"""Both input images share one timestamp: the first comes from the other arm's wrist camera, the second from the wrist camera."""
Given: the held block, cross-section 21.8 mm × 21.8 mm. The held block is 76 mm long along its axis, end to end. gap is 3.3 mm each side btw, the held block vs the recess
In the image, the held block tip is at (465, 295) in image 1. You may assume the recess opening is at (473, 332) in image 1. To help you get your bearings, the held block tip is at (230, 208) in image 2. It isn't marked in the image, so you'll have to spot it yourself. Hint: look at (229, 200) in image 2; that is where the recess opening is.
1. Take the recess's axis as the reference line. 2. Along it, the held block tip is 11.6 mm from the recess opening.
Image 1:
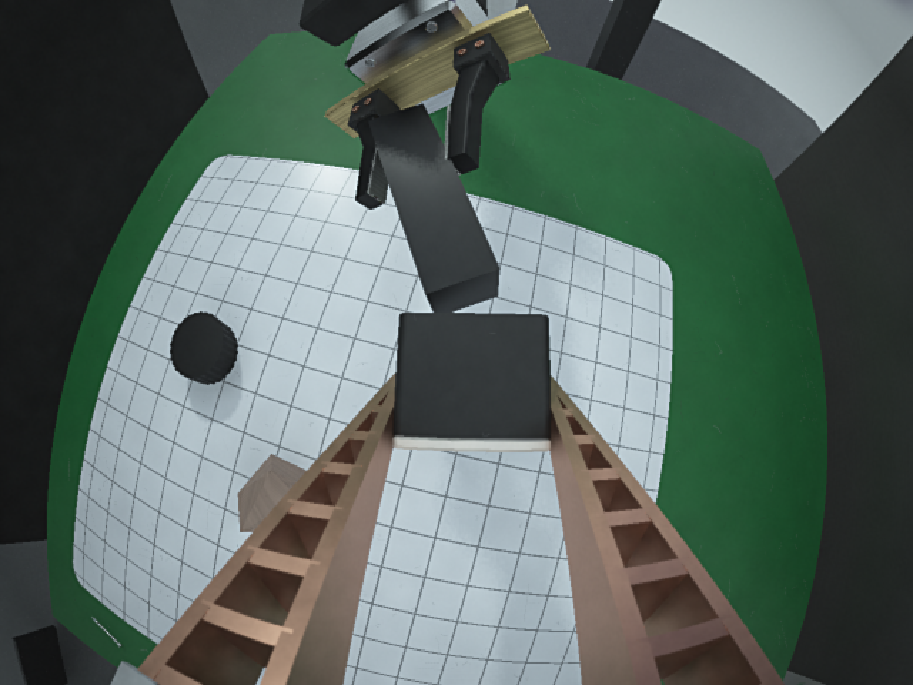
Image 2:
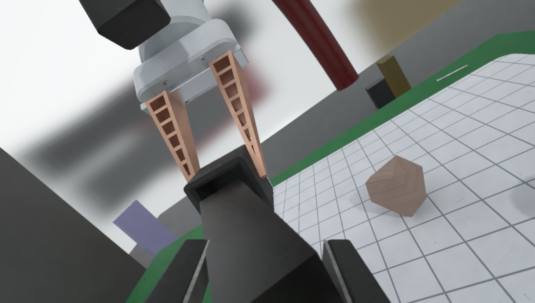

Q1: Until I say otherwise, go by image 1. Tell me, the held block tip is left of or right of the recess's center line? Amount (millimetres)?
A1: 2.7 mm left
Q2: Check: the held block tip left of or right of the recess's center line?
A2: Left
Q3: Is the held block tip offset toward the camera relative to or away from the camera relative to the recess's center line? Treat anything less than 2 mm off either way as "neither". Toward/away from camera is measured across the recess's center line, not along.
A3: neither
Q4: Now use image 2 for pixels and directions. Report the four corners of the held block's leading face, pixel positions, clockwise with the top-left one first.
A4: (199, 202), (238, 178), (259, 213), (222, 238)
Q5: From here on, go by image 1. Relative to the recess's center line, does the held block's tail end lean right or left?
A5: Left
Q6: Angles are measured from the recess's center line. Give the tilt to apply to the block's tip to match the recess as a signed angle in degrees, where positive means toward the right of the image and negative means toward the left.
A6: -20°
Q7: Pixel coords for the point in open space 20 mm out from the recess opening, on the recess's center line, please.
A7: (474, 269)
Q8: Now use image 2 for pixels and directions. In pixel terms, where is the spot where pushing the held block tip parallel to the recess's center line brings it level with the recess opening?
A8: (233, 198)
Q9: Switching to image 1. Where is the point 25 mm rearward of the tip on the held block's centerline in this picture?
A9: (439, 228)
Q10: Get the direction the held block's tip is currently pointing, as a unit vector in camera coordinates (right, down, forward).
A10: [0.32, 0.91, -0.25]
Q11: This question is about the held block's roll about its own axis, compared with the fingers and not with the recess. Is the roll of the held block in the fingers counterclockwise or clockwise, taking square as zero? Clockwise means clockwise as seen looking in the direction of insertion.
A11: Counterclockwise
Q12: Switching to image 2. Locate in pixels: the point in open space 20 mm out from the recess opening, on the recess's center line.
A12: (222, 219)
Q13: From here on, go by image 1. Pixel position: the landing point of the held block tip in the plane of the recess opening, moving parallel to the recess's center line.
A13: (464, 332)
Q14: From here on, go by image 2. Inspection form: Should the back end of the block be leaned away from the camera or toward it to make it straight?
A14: The back end should be leaned 15° away from the camera.
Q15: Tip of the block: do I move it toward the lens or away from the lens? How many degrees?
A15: Toward the lens, 15°
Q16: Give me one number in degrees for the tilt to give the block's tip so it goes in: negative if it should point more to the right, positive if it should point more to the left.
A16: -14°
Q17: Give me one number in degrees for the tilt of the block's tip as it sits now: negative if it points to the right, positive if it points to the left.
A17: +14°
